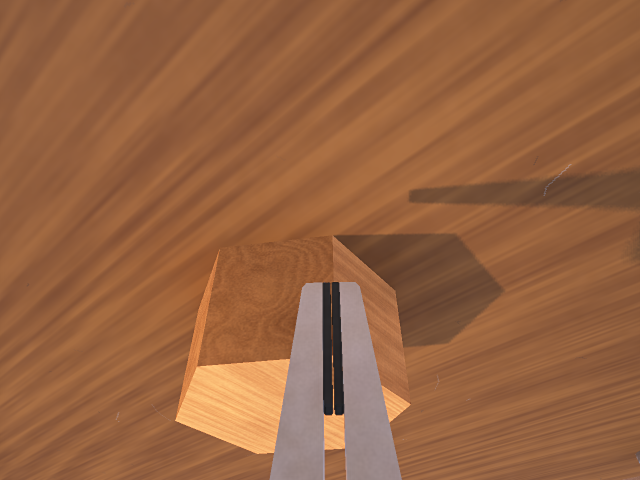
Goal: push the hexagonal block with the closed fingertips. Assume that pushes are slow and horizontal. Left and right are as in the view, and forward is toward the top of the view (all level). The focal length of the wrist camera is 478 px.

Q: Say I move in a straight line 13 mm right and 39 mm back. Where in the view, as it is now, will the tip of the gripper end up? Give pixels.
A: (372, 364)

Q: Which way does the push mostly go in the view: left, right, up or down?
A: down

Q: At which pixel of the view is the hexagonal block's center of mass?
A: (292, 351)

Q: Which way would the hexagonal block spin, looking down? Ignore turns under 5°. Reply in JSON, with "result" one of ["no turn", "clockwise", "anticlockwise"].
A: {"result": "clockwise"}

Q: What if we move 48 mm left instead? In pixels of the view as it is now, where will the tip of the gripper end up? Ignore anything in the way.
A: (140, 287)

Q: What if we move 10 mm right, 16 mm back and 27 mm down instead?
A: (360, 250)
